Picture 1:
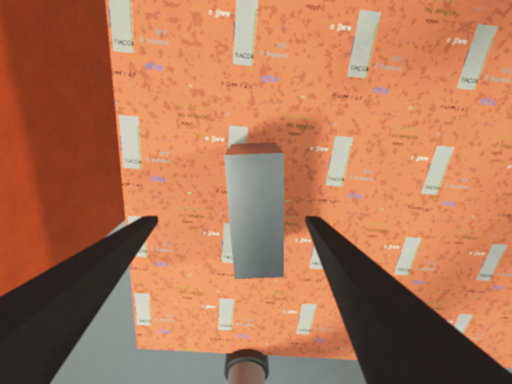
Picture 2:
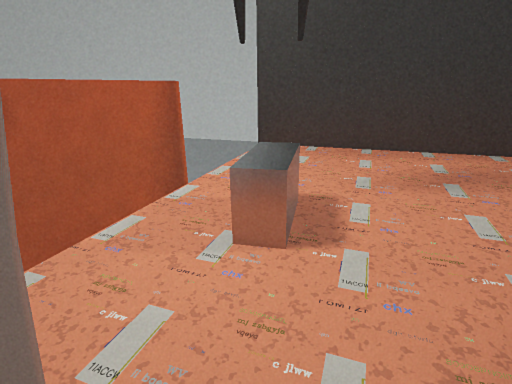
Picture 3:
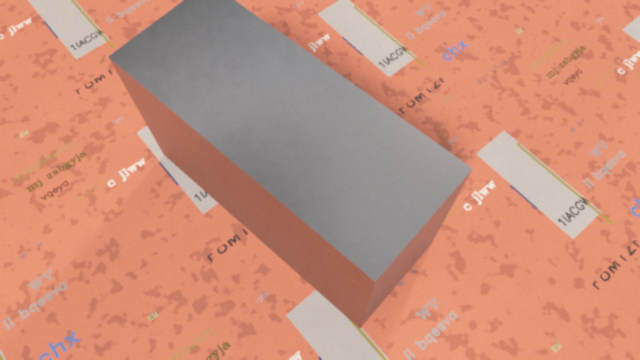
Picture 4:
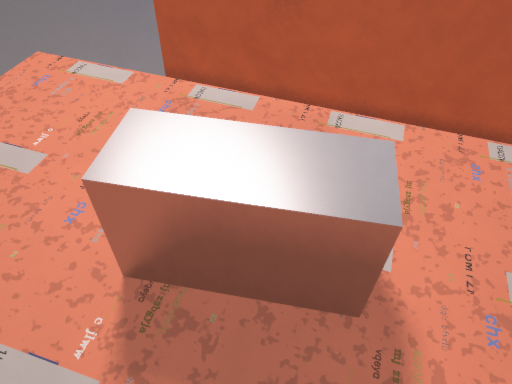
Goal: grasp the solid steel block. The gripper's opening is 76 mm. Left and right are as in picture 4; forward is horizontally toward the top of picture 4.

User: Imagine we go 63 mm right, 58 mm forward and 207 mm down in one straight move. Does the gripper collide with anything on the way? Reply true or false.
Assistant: false
